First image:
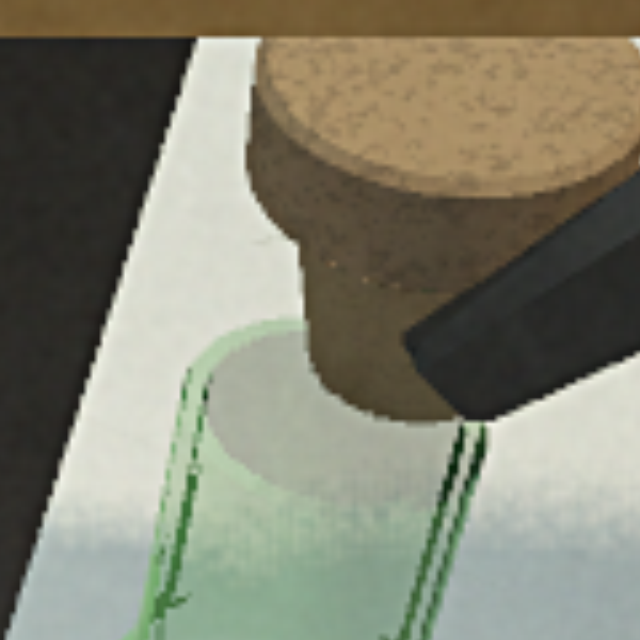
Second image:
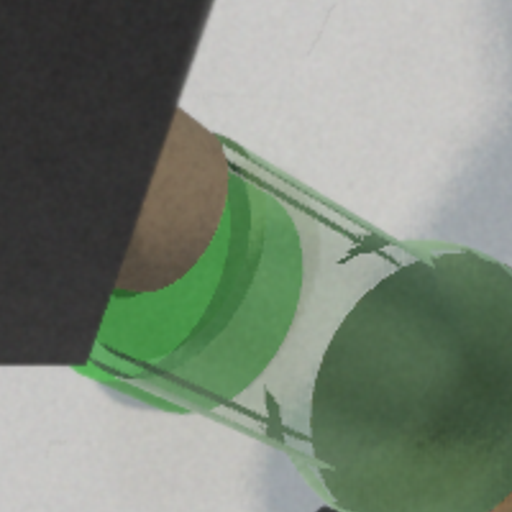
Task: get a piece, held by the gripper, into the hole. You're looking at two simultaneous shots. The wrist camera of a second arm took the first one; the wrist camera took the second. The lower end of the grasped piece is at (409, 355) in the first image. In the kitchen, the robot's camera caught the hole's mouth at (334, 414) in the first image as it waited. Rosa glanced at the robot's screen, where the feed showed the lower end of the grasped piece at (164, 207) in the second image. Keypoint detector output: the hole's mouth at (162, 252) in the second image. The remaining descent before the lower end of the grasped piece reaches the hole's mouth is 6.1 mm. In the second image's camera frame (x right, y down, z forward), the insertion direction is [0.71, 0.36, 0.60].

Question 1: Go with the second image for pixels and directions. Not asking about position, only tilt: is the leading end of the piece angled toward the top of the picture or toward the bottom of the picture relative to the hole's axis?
Up
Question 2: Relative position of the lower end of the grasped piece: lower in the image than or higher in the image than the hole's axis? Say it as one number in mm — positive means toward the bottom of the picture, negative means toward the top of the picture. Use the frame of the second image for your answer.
-4.1
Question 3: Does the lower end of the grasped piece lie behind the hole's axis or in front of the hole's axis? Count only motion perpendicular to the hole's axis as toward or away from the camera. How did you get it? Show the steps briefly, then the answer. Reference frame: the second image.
The second image: leading end at (164, 207), hole at (162, 252)
The first image: leading end at (409, 355), hole at (334, 414)
Let g be the gap along the axis, d the offset away from the second image's camera, and s the offset downward in the second image
s ≈ -4.1 mm
In the second image it looks 1.9 mm out along the axis: 0.75 g + 0.66 d + 0.01 s = 1.9
In the first image it looks 5.1 mm across the axis (right is positive): -0.95 d - 0.31 s = 5.1
Solving: g = 6.1 mm, d = -4.0 mm
Answer: In front
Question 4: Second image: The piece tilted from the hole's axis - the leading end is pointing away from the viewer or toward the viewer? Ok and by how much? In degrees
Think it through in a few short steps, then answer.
Leading end at (164, 207)
10 mm back along its center line: (88, 173)
If it were straight, that would be at (94, 169)
The difference has a component of 4.1 px away from the viewer
At about 6.5 px/mm, that's 4.1 / 6.5 = 0.6 mm
Its tail end leans asin(0.6 / 10) = 3° that way, so its leading end points toward the viewer
Answer: Toward, 3 deg
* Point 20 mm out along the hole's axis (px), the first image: (378, 232)
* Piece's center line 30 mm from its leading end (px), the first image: (454, 68)
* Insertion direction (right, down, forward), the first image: [-0.07, 0.72, 0.69]
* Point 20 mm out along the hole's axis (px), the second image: (23, 179)
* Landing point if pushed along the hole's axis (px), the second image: (205, 229)
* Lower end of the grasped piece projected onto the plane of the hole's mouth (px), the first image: (395, 408)
